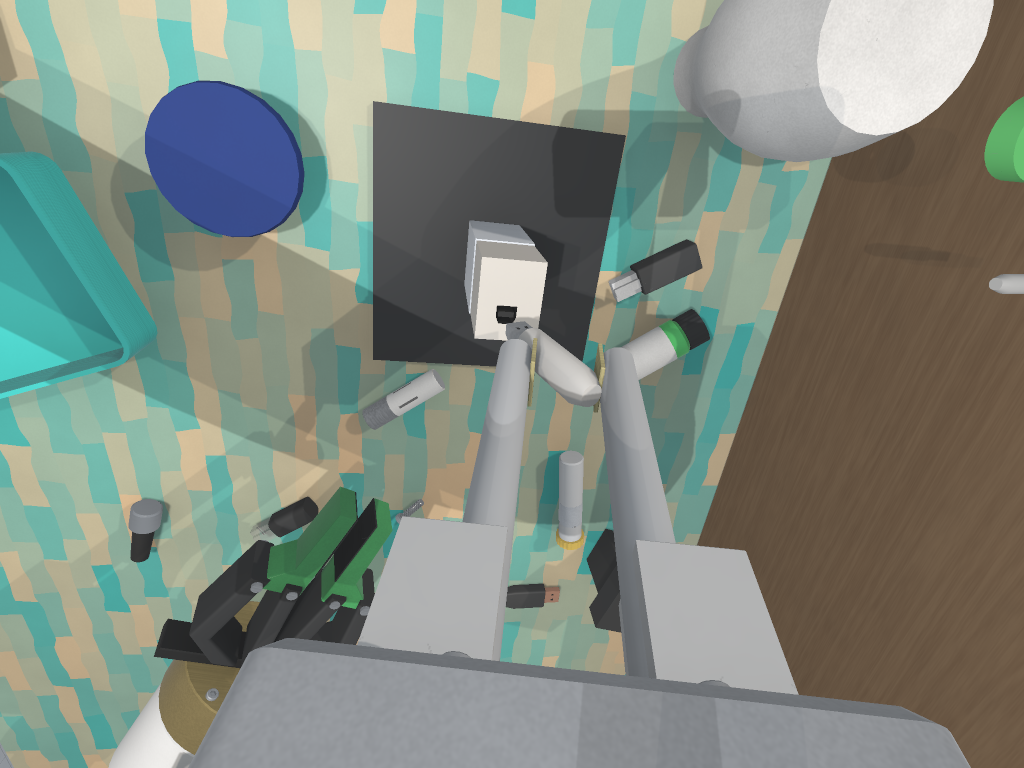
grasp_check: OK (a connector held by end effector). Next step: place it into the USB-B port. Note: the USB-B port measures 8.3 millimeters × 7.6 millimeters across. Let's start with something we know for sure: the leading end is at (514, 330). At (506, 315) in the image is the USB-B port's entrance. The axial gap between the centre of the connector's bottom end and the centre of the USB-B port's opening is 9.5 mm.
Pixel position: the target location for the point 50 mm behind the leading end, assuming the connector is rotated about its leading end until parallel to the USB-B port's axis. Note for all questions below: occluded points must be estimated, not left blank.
(535, 388)

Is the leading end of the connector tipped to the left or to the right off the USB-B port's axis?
left

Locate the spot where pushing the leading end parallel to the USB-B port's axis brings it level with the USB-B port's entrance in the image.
(511, 322)

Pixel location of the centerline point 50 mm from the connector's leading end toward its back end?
(588, 392)

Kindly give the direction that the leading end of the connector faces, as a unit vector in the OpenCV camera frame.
[-0.47, -0.47, 0.75]

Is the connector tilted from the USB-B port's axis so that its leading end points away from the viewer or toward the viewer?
toward

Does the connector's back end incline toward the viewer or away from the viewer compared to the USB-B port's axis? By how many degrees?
away, 11.9°

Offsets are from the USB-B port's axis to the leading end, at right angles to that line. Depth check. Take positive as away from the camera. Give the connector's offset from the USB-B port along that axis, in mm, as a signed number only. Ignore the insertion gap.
+4

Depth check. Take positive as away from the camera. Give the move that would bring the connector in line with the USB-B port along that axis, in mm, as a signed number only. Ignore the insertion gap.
-4

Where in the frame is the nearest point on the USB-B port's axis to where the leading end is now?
(508, 323)
